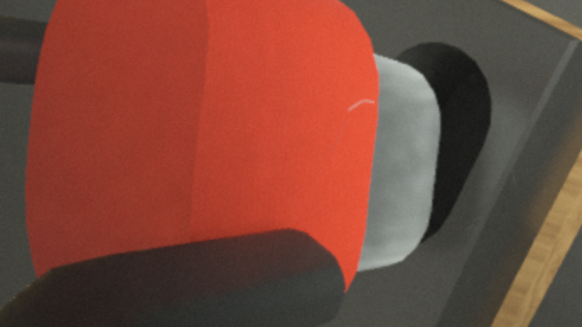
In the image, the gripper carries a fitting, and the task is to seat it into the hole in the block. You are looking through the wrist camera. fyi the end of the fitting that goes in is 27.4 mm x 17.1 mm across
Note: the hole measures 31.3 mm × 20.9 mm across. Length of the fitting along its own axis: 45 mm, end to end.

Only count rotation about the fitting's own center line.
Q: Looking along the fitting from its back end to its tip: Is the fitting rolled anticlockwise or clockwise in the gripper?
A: anticlockwise

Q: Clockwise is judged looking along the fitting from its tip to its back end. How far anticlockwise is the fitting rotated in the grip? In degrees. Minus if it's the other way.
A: -22
